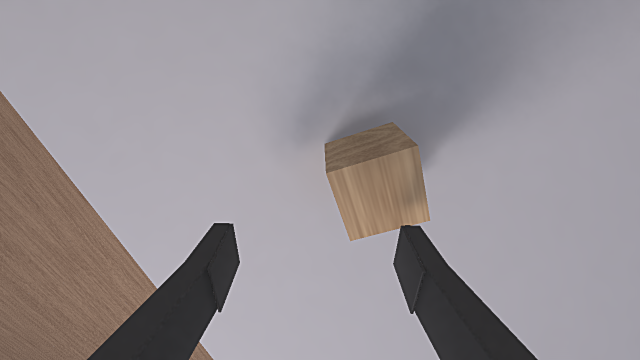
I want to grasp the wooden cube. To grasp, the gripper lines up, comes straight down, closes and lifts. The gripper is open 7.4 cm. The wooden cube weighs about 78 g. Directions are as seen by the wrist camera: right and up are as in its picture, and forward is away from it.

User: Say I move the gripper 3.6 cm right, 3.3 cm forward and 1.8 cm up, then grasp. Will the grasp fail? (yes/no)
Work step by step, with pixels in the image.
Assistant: Open fingertips: (316, 198) and (439, 199)
Their height above the table: 4.8 cm
Way in: clear.
The fingers overlap it by 0.3 cm from their tips.
Width at the pads: 6.0 cm
Once gripped, the pads press on it about 10° from head-on.
Weight: about 78 g
Center of mass: (372, 178), 0.3 cm horizontally from the middle of where it's gripped
The pads can hold that.
Answer: no
